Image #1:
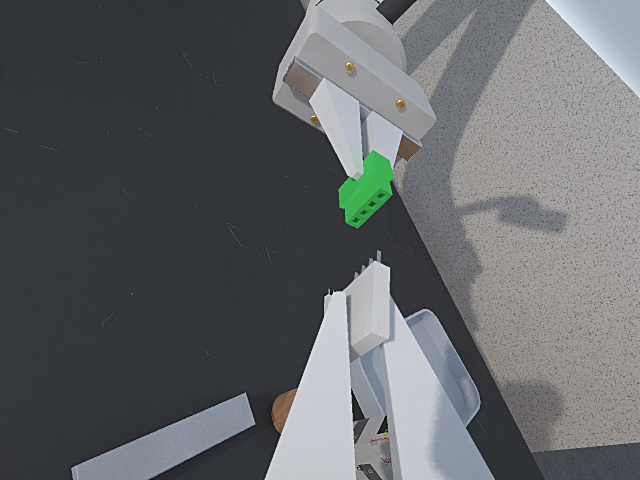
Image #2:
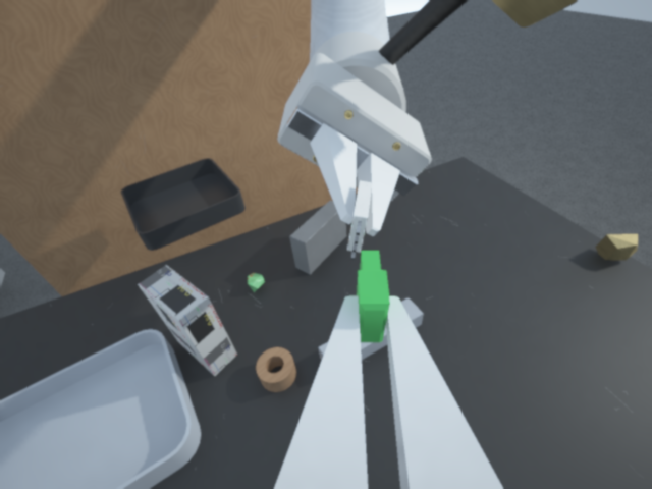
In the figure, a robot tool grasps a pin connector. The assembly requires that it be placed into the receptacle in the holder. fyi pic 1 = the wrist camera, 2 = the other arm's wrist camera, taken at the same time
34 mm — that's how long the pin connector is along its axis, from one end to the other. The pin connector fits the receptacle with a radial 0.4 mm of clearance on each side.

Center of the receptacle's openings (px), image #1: (368, 209)
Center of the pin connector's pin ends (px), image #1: (366, 263)
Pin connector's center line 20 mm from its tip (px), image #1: (363, 308)
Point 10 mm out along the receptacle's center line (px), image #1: (370, 227)
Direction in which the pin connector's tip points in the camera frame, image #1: [0.15, -0.70, 0.70]
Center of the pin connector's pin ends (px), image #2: (355, 246)
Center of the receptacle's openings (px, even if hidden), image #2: (368, 269)
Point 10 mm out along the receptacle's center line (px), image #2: (366, 249)
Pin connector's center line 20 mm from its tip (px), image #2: (359, 217)
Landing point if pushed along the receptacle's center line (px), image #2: (356, 283)
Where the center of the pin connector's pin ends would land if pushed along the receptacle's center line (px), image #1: (361, 227)
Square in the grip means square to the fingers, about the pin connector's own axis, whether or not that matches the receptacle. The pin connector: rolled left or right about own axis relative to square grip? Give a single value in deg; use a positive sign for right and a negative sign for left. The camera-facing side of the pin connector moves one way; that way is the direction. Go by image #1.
29
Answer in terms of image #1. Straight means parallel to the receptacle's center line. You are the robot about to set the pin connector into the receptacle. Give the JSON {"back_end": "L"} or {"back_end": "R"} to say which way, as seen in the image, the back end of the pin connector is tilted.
{"back_end": "L"}
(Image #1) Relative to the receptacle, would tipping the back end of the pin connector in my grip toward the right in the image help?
Yes
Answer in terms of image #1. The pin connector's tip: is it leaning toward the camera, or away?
away
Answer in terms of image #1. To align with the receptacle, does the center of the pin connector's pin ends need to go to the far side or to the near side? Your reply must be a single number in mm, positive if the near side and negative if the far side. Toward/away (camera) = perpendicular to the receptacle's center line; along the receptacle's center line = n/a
9.2
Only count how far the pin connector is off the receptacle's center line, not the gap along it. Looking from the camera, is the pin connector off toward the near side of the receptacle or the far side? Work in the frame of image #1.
Far side
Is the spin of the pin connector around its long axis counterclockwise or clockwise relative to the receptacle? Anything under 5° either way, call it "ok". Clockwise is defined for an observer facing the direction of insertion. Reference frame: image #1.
Counterclockwise
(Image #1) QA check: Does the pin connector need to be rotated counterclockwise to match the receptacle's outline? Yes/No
No
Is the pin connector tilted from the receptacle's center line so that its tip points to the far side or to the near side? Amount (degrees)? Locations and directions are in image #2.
4° to the near side
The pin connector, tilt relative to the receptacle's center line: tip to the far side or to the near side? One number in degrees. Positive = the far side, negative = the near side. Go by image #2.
-4
